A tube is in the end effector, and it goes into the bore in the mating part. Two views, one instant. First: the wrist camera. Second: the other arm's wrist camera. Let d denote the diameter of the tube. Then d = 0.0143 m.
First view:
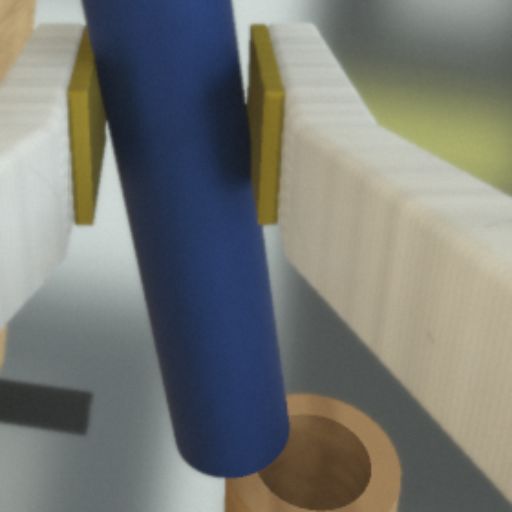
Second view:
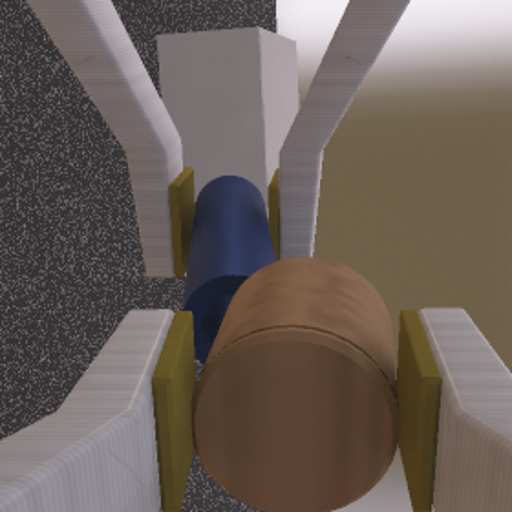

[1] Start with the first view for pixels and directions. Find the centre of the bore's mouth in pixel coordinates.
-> [312, 459]
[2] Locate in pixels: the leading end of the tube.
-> [231, 429]
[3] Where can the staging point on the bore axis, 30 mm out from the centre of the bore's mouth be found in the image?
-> [330, 264]
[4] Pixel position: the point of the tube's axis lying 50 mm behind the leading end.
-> [167, 61]
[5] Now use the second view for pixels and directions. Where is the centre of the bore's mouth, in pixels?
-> [307, 337]
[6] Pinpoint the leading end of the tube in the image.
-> [234, 324]
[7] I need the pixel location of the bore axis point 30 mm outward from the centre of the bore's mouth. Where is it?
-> [318, 264]
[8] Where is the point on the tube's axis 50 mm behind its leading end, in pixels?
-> [230, 226]
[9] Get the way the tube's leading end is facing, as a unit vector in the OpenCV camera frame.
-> [0.06, 0.41, -0.91]
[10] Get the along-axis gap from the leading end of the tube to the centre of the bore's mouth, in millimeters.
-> 5 mm
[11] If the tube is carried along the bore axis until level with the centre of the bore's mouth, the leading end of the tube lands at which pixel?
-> [228, 338]
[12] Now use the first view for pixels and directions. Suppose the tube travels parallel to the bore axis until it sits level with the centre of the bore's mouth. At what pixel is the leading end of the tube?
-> [230, 457]
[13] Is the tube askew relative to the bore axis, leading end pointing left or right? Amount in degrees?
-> right, 8.8 degrees
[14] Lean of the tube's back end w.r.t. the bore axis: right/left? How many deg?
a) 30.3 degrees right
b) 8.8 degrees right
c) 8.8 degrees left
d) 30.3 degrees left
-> c
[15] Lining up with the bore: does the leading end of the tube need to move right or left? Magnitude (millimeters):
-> right, 10 mm
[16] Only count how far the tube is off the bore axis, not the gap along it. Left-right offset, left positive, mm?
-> 10 mm
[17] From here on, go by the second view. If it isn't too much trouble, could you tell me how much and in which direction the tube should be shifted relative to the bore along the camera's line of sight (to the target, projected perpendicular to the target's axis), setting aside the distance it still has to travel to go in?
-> 3 mm toward the camera
